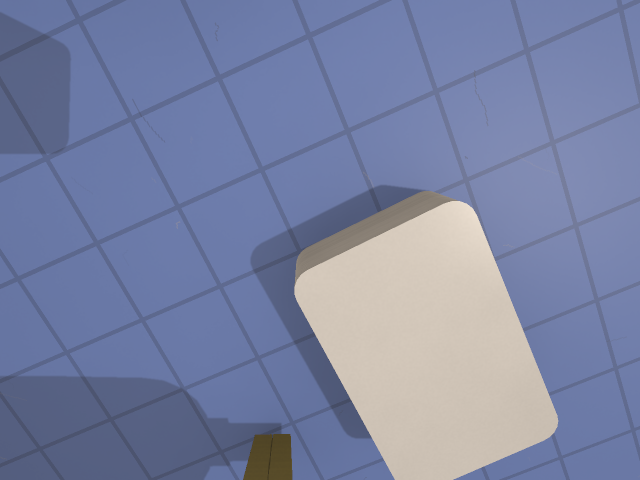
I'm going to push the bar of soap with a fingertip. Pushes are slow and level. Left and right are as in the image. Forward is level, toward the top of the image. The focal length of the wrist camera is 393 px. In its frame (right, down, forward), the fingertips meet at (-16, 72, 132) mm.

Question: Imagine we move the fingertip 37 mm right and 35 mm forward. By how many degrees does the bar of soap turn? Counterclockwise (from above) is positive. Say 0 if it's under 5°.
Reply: 0

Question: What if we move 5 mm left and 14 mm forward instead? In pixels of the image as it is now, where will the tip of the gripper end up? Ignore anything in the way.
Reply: (256, 417)
